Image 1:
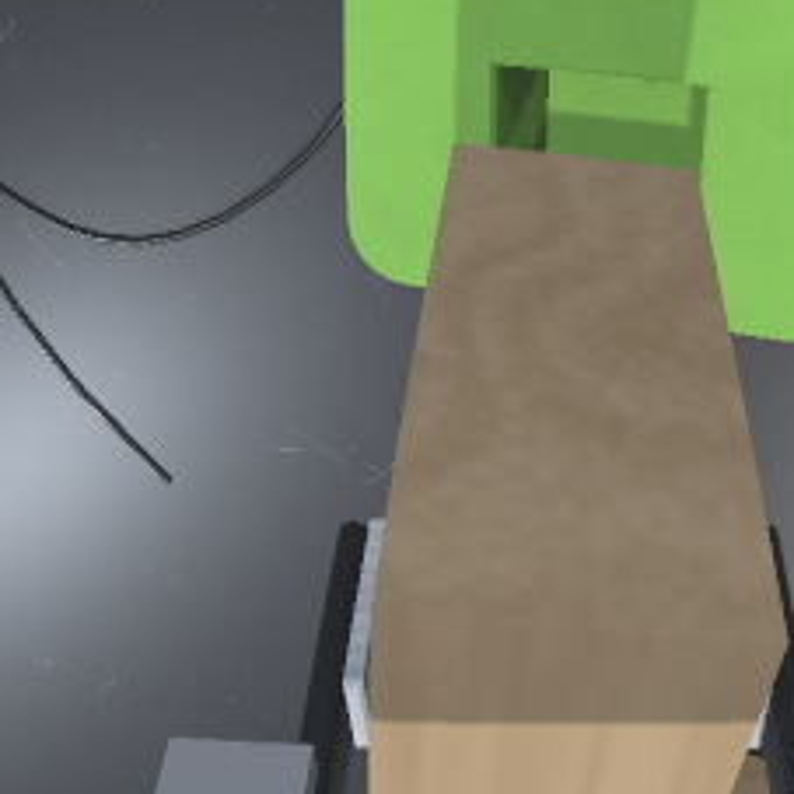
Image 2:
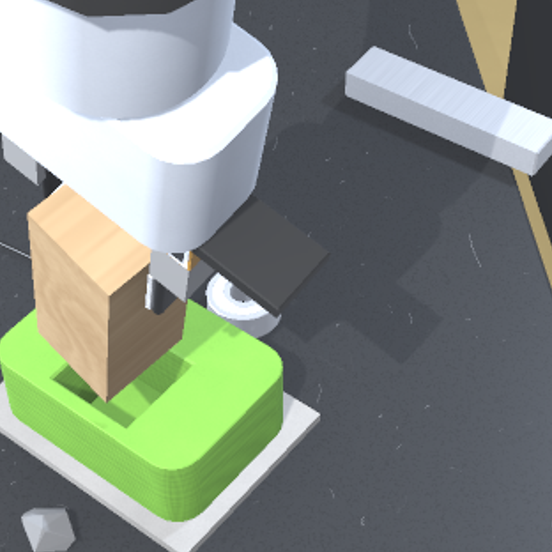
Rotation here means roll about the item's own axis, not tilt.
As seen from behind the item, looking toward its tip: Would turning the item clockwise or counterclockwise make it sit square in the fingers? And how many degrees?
Counterclockwise, 7°

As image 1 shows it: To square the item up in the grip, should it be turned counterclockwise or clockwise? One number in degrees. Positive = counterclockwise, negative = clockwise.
+7

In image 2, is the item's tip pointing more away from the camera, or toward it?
Away

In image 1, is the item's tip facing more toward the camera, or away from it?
Away
